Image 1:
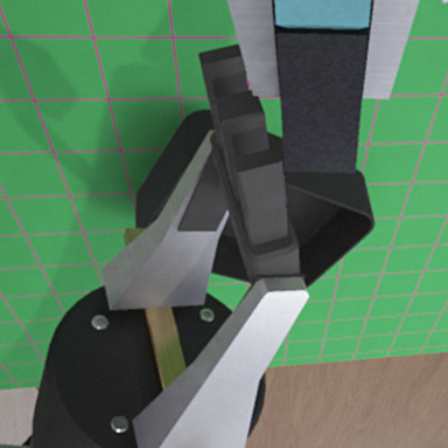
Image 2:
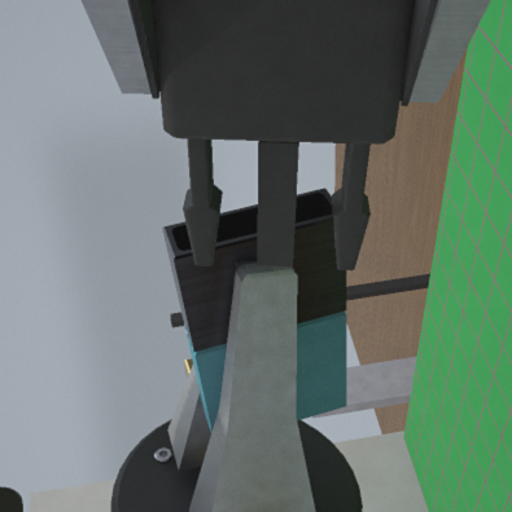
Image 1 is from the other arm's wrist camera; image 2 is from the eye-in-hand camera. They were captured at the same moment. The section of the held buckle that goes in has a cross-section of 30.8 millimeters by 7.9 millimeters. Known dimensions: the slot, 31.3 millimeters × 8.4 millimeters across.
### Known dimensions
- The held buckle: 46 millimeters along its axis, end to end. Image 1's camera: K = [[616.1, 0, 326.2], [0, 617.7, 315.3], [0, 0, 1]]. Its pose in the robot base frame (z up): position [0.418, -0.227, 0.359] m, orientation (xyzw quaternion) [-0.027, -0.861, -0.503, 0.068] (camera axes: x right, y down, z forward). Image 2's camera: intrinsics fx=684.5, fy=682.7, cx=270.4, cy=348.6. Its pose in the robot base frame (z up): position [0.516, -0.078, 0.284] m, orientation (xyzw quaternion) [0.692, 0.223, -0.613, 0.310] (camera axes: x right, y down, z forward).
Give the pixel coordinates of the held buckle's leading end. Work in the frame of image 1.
(238, 104)
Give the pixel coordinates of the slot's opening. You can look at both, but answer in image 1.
(321, 98)
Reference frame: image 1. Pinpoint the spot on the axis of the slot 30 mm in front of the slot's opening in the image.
(319, 212)
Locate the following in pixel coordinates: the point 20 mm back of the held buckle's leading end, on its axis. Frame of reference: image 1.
(249, 175)
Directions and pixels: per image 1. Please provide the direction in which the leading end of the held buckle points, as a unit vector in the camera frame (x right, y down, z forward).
[0.01, -0.40, -0.91]
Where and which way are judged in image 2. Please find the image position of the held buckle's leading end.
(275, 255)
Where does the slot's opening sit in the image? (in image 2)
(253, 220)
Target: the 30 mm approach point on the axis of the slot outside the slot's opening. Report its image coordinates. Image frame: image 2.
(235, 66)
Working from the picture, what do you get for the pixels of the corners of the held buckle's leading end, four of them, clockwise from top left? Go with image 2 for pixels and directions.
(199, 240), (352, 245), (355, 270), (194, 265)
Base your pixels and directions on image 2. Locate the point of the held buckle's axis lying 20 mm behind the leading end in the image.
(278, 150)
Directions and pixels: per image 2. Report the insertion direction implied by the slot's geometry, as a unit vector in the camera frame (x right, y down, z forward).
[0.08, 0.71, 0.70]
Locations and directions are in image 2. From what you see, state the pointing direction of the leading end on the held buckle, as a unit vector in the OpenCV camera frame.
[-0.02, 0.74, 0.68]
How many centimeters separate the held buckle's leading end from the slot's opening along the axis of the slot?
0.17 cm
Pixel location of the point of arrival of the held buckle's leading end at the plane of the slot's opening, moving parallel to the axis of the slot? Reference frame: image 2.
(276, 262)
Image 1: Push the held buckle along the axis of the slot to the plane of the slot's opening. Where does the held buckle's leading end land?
(237, 97)
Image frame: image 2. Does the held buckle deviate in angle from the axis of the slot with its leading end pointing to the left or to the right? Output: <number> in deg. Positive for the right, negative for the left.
-6
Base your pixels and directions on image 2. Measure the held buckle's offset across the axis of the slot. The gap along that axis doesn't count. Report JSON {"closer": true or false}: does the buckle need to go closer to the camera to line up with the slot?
{"closer": false}
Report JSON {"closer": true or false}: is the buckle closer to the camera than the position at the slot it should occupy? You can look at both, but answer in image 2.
{"closer": true}
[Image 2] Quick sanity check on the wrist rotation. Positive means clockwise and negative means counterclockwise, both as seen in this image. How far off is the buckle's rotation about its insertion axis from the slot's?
19°
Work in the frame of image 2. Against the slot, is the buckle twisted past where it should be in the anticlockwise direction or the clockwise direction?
clockwise
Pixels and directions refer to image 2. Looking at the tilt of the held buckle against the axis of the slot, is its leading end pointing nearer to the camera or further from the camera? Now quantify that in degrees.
2 deg nearer
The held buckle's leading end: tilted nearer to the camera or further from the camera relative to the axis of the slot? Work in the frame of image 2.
nearer
